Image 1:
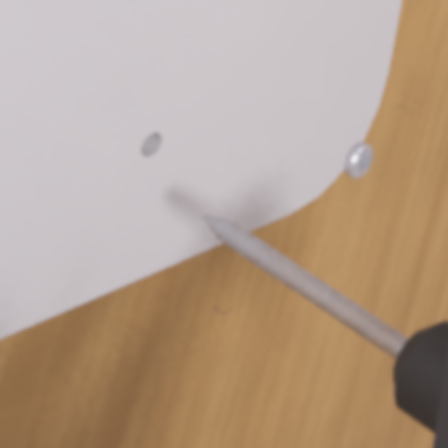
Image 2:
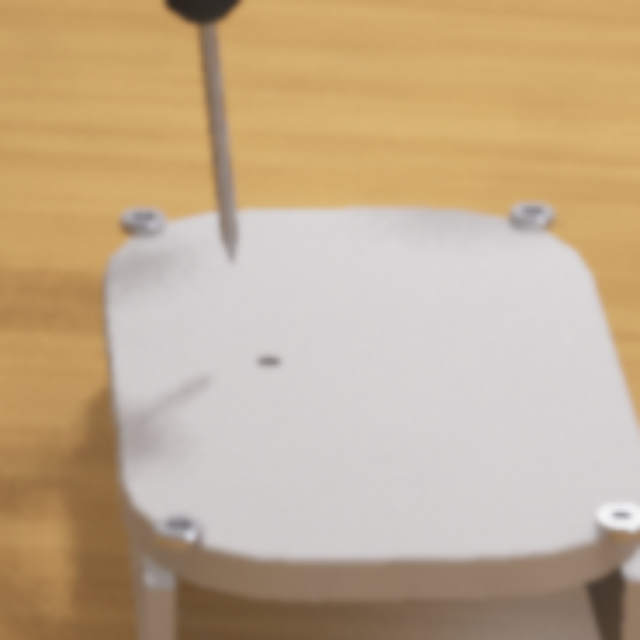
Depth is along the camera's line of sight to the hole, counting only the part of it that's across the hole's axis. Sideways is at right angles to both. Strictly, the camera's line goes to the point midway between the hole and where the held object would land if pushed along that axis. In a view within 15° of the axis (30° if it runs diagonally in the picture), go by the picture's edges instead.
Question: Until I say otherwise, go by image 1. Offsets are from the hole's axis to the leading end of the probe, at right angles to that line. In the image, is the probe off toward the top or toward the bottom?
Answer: Bottom
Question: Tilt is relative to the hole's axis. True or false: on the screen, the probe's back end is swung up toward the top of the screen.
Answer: False
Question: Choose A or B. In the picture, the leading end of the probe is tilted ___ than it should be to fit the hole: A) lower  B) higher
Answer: B
